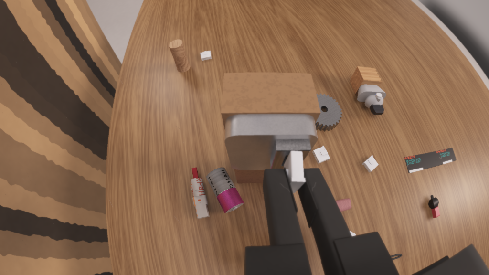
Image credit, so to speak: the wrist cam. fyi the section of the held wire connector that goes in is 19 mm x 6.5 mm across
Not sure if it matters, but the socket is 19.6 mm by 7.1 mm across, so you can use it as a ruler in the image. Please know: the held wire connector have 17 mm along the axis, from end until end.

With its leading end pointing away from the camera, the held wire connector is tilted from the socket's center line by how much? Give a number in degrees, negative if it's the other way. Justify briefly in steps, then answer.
If it were straight, the held wire connector would be seen about 70° from end-on
It's seen about 65° from end-on
Its rear end leans 70 - 65 = 5° nearer to the camera, so its leading end points further from the camera
Answer: 5
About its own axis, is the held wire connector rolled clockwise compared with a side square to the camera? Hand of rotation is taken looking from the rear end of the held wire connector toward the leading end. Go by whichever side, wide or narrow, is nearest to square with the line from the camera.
Yes
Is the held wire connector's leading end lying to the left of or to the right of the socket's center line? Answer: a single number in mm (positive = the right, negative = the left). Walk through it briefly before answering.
Leading end at [292, 158], socket at [288, 160]
Gap along the axis ≈ 1.1 mm
Pushed straight in, it lands at [292, 156]
Its miss has a component of 3.7 px to the right
Scale that way ≈ 1.69 px/mm
Offset = 3.7 / 1.69 = 2.2 mm
Answer: 2.2
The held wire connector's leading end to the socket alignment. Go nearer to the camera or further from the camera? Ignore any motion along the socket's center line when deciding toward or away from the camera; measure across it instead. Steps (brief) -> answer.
Leading end at [292, 158], socket at [288, 160]
Gap along the axis ≈ 1.1 mm
Pushed straight in, it lands at [292, 156]
Its miss has a component of 3.9 px nearer to the camera
Scale that way ≈ 0.57 px/mm
Offset = 3.9 / 0.57 = 6.8 mm
Answer: Further
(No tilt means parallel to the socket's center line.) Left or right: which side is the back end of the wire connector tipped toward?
Left
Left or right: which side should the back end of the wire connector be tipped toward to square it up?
Right
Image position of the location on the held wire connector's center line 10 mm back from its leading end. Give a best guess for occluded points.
[293, 174]
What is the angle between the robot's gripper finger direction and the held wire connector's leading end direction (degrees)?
32
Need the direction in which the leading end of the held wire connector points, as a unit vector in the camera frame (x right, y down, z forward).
[0.07, -0.85, 0.51]
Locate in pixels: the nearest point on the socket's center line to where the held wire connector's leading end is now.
[289, 162]
